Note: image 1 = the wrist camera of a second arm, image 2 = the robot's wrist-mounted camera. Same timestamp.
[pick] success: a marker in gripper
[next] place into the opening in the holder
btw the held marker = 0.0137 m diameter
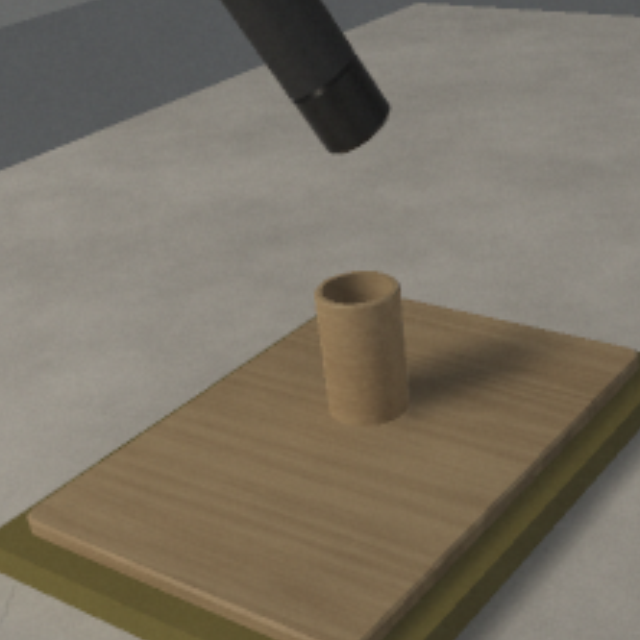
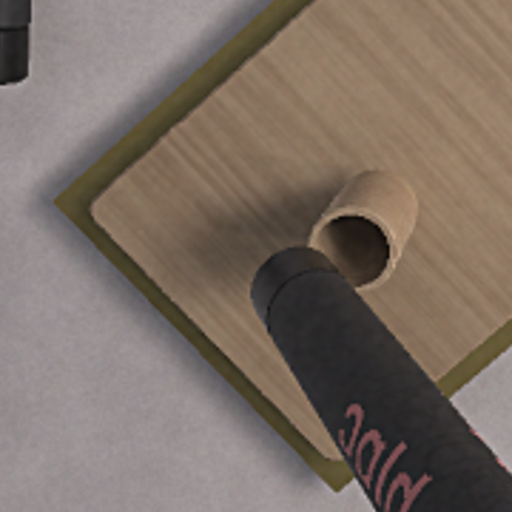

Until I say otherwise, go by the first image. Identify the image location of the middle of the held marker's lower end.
[361, 132]

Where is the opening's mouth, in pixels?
[356, 287]

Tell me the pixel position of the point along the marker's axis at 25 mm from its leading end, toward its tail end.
[277, 9]

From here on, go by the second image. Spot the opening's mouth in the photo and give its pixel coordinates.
[352, 251]

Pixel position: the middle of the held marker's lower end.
[292, 285]

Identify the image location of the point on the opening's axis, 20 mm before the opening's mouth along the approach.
[328, 289]

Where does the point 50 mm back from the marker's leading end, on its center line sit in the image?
[397, 431]

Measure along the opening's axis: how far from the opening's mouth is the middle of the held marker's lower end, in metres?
0.0318 m

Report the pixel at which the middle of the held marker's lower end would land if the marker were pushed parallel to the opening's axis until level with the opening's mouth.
[335, 224]

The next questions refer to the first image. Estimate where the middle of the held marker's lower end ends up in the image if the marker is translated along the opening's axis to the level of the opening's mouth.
[377, 295]

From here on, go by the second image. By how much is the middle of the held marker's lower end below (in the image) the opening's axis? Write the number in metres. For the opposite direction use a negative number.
-0.0053

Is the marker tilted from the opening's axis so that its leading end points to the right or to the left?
left

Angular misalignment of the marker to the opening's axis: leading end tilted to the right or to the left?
left

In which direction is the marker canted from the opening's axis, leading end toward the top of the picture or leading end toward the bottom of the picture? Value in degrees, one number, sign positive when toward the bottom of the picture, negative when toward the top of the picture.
-2

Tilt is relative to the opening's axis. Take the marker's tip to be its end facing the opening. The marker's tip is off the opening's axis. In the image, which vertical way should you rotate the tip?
Down

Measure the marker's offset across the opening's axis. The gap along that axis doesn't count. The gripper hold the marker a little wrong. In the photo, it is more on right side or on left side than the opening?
Left side

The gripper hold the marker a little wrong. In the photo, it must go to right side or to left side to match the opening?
Right side
